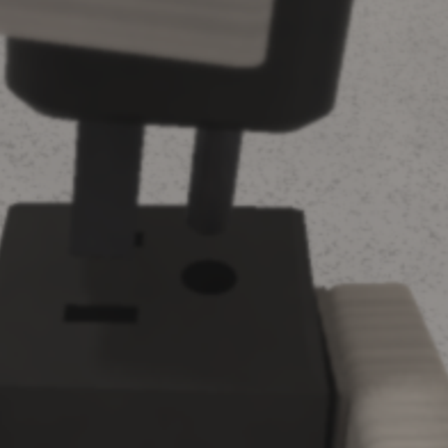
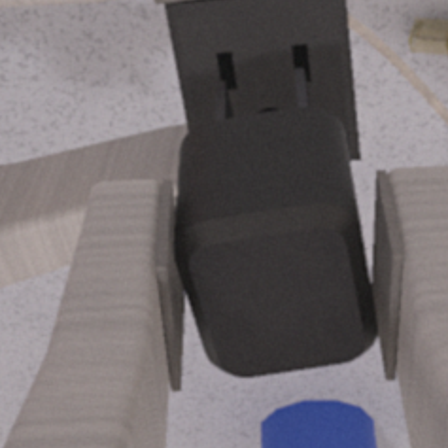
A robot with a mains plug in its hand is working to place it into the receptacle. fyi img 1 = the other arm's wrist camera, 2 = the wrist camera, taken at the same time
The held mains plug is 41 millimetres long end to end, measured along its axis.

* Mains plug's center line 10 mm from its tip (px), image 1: [159, 138]
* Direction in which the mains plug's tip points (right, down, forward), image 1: [-0.07, 0.89, 0.46]
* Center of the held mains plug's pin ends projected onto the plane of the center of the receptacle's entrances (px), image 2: [268, 92]
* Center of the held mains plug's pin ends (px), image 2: [268, 113]
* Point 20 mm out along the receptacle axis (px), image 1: [152, 113]
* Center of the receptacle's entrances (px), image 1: [153, 275]
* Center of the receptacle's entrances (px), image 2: [267, 93]
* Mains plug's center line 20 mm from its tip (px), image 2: [273, 197]
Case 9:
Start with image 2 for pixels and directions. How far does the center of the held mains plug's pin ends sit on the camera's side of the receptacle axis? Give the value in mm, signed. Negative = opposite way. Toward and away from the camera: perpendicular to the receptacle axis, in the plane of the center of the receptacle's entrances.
0.3
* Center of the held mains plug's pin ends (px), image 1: [150, 221]
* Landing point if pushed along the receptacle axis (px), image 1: [151, 274]
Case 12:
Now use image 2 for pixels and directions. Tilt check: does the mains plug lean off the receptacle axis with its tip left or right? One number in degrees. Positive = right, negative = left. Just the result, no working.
-2.3
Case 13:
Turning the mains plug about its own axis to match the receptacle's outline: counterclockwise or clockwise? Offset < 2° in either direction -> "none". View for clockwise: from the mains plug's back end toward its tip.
Clockwise
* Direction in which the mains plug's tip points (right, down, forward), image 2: [-0.05, -0.54, 0.84]
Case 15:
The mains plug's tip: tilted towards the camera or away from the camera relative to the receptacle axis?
Towards
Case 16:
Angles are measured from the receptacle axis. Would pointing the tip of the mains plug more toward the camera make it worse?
Yes
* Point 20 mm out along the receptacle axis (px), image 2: [267, 162]
